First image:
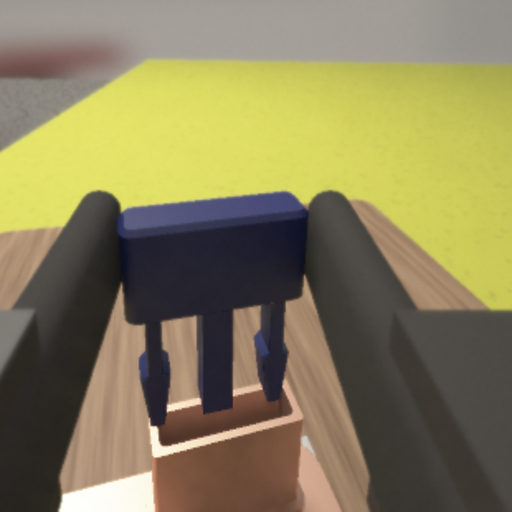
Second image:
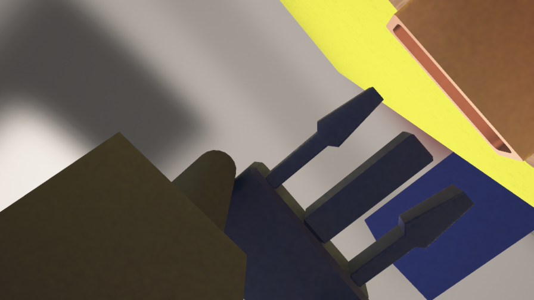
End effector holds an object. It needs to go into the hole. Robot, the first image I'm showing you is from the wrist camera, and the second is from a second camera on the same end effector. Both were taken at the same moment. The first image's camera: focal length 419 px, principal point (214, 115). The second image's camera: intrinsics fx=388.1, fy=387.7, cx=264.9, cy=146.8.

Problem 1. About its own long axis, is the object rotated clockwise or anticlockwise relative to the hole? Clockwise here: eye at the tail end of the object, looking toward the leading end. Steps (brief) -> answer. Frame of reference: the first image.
Across its leading end, its midline runs from (149, 411) to (275, 385)
Matched to the hole, that would run from (149, 413) to (274, 384)
So it's rolled about 2° clockwise
=> Clockwise
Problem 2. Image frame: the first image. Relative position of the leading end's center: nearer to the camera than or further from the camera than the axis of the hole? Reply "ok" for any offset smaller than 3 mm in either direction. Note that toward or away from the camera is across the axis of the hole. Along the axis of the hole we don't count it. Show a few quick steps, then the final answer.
The first image: leading end at (214, 398), hole at (225, 414)
The second image: leading end at (419, 143), hole at (449, 88)
Let g be the gap along the axis, d the offset away from the first image's camera, and s the offset to the right in the first image
s ≈ -2.4 mm
In the first image it looks 2.7 mm out along the axis: 0.62 g + 0.79 d + 0.01 s = 2.7
In the second image it looks 10.0 mm out along the axis: 0.97 g + 0.21 d - 0.09 s = 10.0
Solving: g = 11.3 mm, d = -5.4 mm
=> Nearer
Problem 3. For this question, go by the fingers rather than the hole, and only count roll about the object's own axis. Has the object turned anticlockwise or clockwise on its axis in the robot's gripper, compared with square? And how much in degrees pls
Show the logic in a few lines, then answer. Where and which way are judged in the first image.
Across its leading end, its midline runs from (149, 411) to (275, 385)
Square in the fingers, that would run from (150, 398) to (278, 398)
So it's rolled about 13° anticlockwise
=> Anticlockwise, 13°
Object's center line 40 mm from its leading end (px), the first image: (214, 233)
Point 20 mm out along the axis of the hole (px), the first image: (226, 345)
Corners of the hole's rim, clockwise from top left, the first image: (155, 414), (281, 384), (295, 414), (159, 448)
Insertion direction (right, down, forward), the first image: [0.00, 0.96, 0.28]
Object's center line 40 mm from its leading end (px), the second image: (259, 269)
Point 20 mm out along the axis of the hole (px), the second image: (366, 155)
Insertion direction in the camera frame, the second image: [0.74, -0.64, -0.19]
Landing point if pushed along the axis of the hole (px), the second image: (470, 103)
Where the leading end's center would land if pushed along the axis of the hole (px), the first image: (214, 437)
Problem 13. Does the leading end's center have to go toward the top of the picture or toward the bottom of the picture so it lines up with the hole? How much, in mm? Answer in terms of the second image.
Up, 4.5 mm
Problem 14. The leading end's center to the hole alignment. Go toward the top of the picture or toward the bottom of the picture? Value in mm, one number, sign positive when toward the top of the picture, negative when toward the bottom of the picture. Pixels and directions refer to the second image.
4.5
